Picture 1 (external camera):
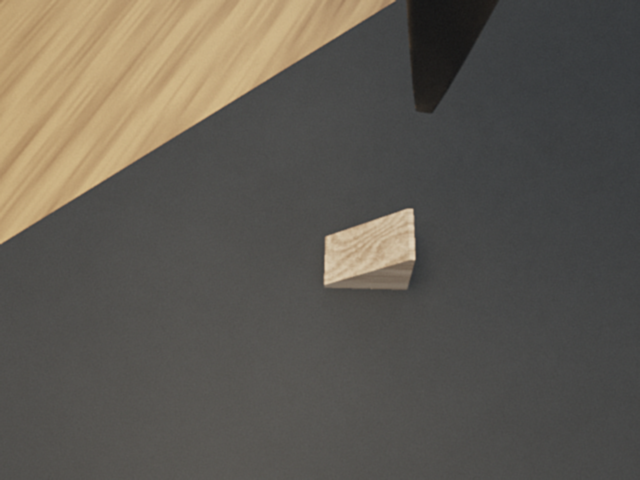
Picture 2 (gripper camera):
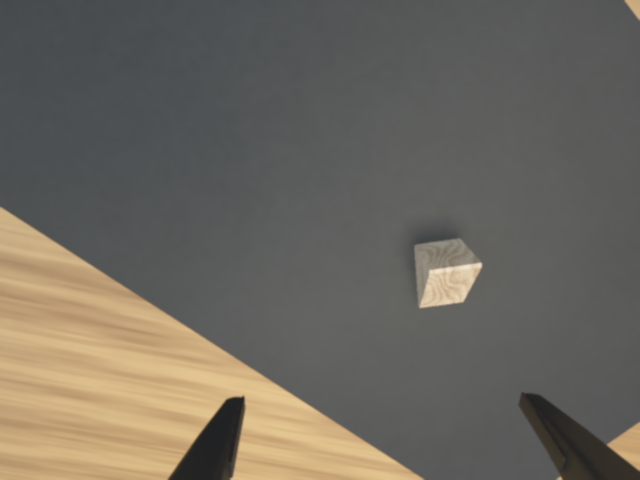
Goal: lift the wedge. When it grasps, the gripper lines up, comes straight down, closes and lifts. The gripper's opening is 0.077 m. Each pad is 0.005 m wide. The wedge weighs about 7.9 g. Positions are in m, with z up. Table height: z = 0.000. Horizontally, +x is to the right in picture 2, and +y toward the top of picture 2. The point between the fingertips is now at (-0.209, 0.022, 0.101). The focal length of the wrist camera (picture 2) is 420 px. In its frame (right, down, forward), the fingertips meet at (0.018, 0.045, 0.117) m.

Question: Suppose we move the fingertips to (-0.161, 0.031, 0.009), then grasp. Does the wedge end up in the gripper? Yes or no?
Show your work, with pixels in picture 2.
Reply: Open fingertips: (371, 242) and (530, 242)
Their height above the table: 0.009 m
Way in: clear.
The fingers overlap it by 0.020 m from their tips.
They meet a corner or a slope.
That's too steep for friction to hold.
Answer: No
